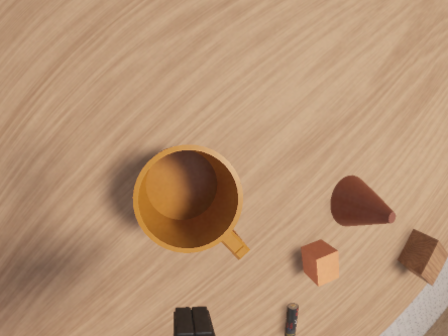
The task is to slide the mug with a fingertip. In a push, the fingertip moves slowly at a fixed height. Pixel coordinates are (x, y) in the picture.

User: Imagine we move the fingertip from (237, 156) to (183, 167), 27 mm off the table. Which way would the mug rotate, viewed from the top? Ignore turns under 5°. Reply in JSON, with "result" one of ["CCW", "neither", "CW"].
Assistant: {"result": "CCW"}
